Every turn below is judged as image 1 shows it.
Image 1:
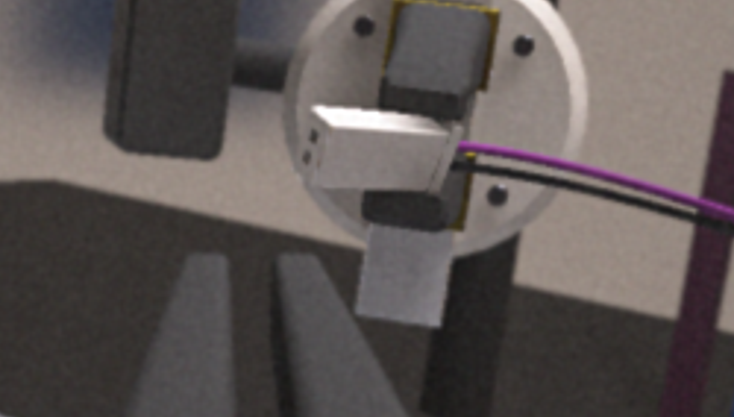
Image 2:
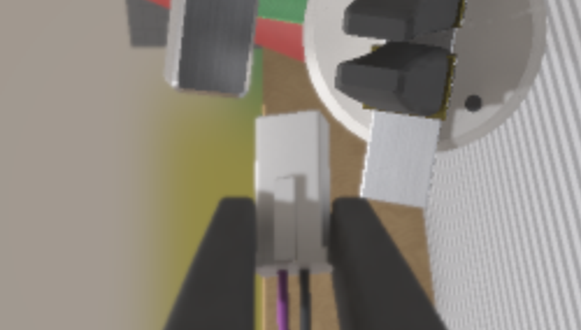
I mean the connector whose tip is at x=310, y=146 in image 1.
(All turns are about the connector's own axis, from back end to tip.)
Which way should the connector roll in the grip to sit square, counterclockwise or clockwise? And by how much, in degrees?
18 deg counterclockwise
